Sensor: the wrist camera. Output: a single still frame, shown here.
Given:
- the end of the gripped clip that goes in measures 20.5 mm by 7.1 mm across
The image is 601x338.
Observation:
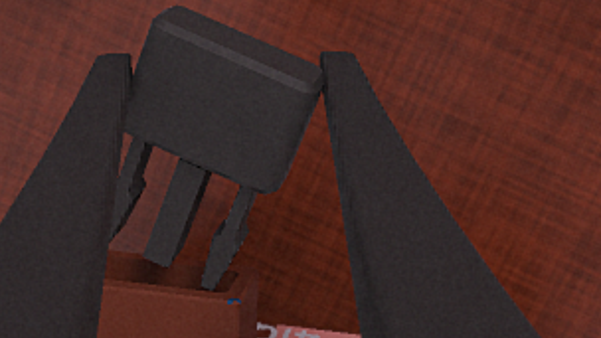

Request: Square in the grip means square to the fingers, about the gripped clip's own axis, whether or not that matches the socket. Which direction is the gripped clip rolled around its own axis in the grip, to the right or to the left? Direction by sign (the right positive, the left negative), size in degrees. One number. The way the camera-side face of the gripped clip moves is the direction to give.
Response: -17
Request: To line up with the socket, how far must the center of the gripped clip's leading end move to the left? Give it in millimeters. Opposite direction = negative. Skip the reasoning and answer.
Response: -0.2
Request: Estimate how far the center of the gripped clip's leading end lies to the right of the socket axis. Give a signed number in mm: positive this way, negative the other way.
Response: -0.2
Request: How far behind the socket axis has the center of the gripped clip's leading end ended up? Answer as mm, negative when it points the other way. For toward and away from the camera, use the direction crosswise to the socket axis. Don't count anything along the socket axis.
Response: -0.1
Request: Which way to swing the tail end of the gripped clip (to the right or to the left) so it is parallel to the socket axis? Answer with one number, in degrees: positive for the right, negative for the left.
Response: -18
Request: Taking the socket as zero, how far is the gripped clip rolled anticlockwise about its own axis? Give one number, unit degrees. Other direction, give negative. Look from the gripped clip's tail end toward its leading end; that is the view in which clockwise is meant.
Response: -1
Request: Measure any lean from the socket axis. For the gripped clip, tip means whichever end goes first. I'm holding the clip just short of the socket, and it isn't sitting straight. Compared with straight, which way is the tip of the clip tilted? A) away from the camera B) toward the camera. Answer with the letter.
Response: A
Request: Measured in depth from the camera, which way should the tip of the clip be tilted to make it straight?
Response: Toward the camera
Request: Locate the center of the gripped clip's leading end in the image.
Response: (162, 254)
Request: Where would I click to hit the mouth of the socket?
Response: (163, 273)
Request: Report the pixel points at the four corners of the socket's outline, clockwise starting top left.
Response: (103, 255), (240, 271), (227, 293), (86, 276)
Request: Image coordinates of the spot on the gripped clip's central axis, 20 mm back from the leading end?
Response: (207, 135)
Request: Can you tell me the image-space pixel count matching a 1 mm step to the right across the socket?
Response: 6.9
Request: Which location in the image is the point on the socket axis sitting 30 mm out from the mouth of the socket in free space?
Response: (163, 76)
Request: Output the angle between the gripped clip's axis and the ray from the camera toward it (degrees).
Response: 61°
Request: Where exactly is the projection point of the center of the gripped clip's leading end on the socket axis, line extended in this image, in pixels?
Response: (163, 253)
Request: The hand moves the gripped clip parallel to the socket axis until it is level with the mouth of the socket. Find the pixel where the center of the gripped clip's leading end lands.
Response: (162, 274)
